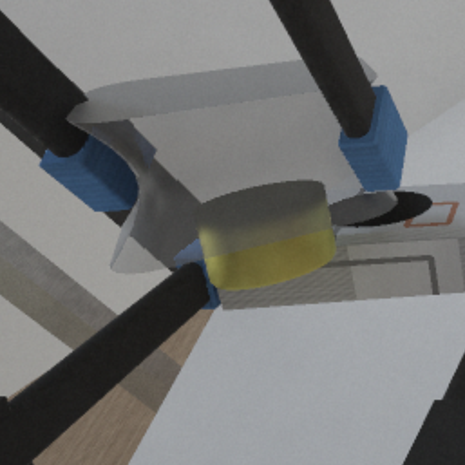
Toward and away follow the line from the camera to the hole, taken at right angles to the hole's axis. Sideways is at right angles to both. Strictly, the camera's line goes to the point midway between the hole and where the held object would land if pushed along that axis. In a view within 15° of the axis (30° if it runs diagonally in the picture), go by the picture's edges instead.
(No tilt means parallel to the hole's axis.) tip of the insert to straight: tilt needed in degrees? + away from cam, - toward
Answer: +4°

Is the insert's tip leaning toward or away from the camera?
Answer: It's leaning toward the camera.

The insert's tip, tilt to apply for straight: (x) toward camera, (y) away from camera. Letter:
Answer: y

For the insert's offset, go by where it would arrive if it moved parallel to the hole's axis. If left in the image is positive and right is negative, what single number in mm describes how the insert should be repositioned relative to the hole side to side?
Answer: -21.4 mm

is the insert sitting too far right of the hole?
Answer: no

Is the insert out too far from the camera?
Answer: No

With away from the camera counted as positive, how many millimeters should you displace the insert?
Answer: 18.0 mm

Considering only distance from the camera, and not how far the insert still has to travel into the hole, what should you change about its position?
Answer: Move it farther from the camera

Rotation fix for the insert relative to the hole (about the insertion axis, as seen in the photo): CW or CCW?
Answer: CW

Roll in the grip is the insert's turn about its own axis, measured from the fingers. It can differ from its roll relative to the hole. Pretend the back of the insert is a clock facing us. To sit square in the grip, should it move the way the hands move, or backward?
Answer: It should move the way the hands move, 25°.

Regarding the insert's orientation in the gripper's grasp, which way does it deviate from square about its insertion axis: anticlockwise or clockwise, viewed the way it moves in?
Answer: Anticlockwise
